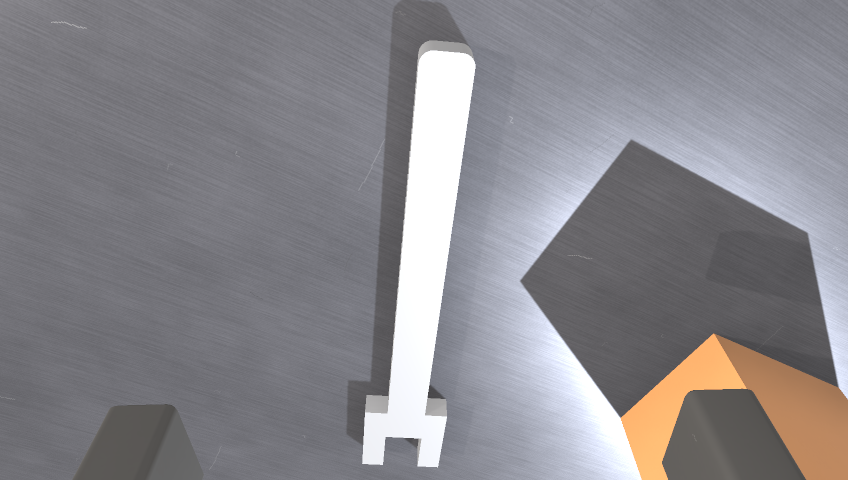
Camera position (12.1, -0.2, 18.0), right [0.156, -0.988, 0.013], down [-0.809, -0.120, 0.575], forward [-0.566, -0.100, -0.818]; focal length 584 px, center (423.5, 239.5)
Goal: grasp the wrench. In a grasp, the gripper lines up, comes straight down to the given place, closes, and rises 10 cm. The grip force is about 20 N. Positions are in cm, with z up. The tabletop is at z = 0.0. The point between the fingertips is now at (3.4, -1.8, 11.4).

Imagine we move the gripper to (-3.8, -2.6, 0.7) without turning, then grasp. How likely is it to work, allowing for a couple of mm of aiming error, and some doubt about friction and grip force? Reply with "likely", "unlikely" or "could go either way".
could go either way

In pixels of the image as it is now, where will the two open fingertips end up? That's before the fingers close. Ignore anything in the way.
(308, 323) and (523, 317)

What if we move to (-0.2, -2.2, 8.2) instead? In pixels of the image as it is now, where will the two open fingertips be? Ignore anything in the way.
(257, 421) and (589, 413)

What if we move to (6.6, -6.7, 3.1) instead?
(464, 122) and (778, 113)

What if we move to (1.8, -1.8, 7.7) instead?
(244, 349) and (592, 340)

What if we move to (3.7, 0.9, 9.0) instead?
(93, 321) and (511, 310)
